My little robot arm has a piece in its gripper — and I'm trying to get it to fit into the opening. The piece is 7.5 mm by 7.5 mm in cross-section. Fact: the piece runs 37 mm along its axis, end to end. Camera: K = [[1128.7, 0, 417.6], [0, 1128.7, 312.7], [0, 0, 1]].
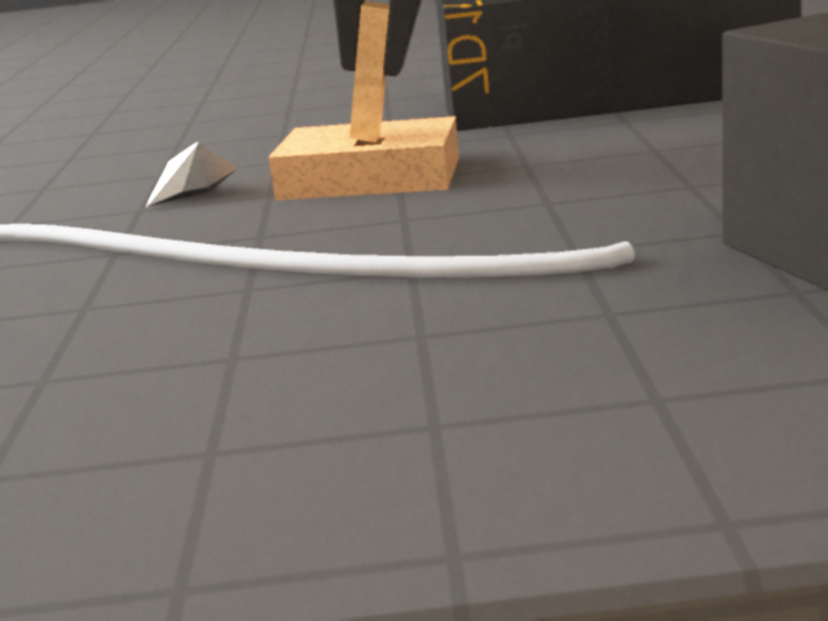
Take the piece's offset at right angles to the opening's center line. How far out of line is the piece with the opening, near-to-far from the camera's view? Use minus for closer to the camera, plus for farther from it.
+2.5 mm

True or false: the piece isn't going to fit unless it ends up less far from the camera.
True

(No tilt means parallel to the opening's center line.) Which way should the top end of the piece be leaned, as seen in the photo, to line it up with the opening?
Left

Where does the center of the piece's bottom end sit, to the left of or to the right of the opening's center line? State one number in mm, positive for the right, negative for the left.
-1.0

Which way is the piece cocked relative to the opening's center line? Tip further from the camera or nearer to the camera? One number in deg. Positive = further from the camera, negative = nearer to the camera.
+3

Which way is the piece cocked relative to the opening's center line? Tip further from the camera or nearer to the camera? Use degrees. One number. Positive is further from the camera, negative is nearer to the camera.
+3

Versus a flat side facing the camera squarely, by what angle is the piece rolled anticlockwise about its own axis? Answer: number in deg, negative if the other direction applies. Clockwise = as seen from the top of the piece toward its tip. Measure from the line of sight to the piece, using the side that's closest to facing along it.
-9

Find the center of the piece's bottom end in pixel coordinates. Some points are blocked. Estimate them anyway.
[364, 136]

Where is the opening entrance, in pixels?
[369, 141]

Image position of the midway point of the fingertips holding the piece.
[372, 70]

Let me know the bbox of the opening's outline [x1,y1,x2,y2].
[353, 137, 384, 146]

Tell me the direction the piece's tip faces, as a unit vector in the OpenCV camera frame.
[-0.11, 0.90, 0.42]

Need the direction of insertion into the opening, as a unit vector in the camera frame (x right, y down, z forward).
[0.10, 0.92, 0.39]

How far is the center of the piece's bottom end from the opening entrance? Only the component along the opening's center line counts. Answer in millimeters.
1.0 mm

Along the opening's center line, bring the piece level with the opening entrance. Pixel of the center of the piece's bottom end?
[365, 140]

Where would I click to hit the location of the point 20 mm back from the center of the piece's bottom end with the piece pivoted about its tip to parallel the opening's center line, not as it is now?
[356, 66]

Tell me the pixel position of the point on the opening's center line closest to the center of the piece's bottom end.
[368, 138]
